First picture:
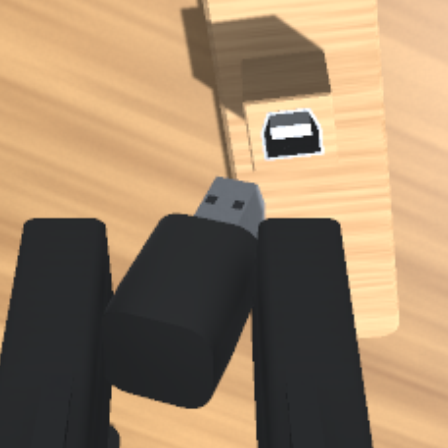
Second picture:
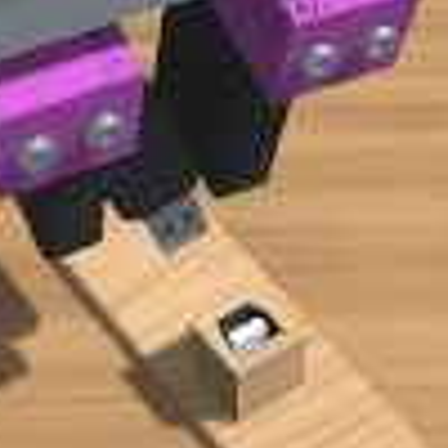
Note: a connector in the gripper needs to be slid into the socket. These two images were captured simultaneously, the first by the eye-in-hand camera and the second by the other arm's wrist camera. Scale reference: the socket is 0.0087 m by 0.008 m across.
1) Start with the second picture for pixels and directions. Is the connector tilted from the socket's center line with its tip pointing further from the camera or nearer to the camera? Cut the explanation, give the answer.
further
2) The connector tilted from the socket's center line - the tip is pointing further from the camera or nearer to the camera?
further
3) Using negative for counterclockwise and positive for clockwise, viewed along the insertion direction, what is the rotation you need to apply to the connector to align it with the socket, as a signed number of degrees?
-9.3°
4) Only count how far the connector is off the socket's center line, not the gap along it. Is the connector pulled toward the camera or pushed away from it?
pushed
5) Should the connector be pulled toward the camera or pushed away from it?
pulled
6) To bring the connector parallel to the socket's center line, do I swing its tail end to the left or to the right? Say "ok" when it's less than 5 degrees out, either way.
right
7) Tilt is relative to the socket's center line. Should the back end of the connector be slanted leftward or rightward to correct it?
It should be slanted rightward.
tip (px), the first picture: (236, 202)
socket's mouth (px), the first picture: (291, 134)
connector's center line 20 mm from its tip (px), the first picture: (187, 297)
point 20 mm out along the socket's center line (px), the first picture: (299, 211)
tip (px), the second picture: (178, 228)
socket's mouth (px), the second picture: (247, 327)
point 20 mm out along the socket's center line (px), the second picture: (246, 249)
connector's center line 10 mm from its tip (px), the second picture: (157, 190)
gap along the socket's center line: 24.7 mm
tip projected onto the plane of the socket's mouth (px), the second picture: (185, 326)
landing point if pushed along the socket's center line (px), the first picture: (236, 106)
